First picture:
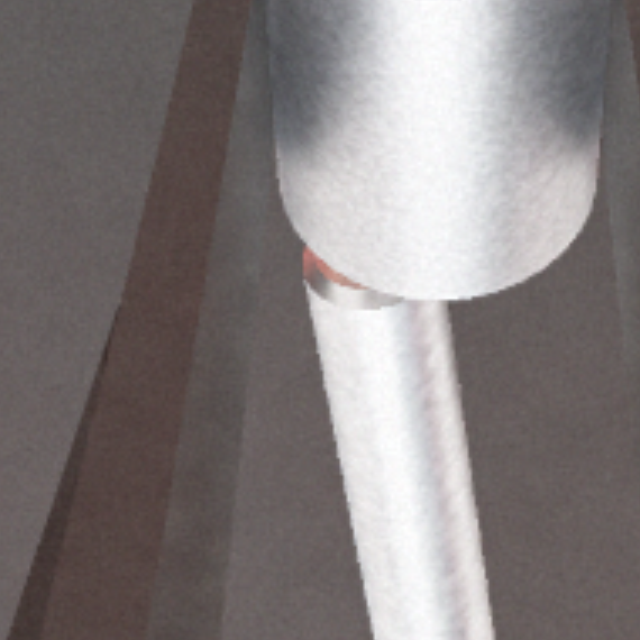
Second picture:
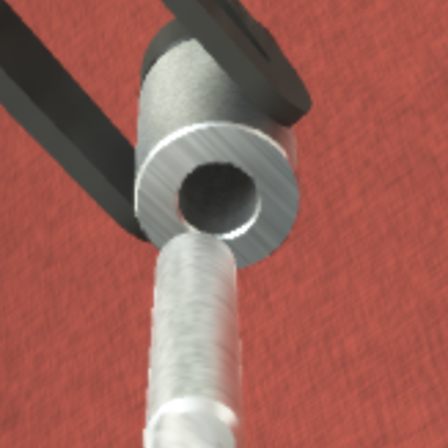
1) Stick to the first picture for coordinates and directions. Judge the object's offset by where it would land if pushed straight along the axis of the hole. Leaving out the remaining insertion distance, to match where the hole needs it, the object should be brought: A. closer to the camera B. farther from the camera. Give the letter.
A

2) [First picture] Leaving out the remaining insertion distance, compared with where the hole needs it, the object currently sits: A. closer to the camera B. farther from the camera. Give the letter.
B

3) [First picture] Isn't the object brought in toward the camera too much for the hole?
No

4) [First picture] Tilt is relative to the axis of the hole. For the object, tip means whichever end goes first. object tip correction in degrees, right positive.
5

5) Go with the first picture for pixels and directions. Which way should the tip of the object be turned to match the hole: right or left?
Right

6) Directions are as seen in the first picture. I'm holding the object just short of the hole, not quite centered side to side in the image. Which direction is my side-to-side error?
Leftward.

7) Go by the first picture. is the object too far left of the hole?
yes

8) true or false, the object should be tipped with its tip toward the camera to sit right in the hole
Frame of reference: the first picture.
true
